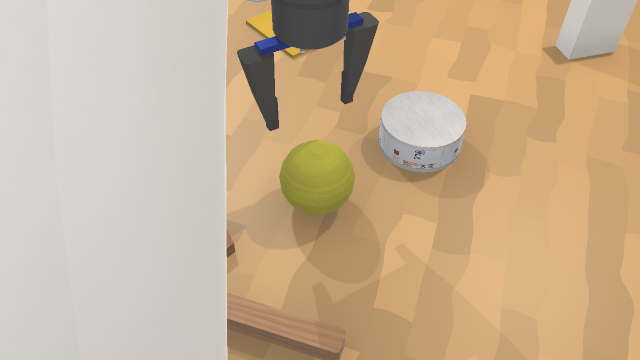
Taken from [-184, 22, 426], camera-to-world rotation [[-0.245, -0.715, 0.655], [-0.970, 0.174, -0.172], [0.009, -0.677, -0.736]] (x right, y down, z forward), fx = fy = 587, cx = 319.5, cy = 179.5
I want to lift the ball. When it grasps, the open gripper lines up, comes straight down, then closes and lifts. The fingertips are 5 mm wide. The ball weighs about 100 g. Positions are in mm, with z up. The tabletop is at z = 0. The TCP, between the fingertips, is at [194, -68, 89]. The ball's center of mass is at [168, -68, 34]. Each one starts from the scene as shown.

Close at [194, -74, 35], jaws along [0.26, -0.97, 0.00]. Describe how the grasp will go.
A finger hits the ball on the way in.

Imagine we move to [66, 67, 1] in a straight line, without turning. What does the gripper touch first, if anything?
The ball
